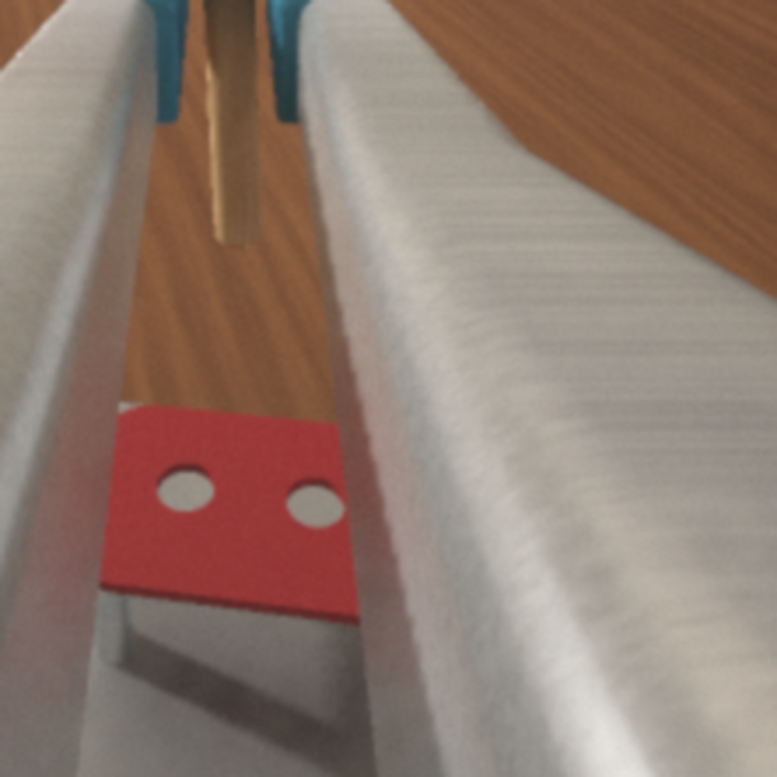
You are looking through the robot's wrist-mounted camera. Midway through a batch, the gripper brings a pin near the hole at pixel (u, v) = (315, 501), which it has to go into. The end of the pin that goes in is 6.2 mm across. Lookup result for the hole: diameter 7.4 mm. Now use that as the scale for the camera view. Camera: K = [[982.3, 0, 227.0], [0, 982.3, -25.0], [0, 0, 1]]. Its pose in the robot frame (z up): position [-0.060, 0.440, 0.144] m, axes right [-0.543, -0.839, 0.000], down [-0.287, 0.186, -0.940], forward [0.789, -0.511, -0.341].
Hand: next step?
Swing the pin's rear end 2 degrees right, pivoting on its tip. Move the pin 10.6 mm right and 14.5 mm closer to the camera. Then push it straight in.
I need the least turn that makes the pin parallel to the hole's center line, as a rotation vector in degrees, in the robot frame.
[2, -1, 0]
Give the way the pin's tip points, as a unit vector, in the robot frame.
[-0.02, -0.03, -1.00]
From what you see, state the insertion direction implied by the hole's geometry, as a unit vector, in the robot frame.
[0.00, 0.00, -1.00]
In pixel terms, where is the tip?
(238, 239)
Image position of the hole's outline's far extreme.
(315, 477)
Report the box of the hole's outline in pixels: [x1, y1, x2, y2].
[286, 477, 345, 526]
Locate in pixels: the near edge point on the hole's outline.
(316, 526)
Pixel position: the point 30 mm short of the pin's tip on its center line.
(230, 27)
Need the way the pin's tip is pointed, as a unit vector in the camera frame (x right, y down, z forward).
[0.04, 0.94, 0.34]
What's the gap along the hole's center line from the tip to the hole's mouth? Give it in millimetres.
28.3 mm
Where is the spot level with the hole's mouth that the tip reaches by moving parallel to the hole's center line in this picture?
(237, 410)
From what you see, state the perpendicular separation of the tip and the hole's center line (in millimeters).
18.0 mm
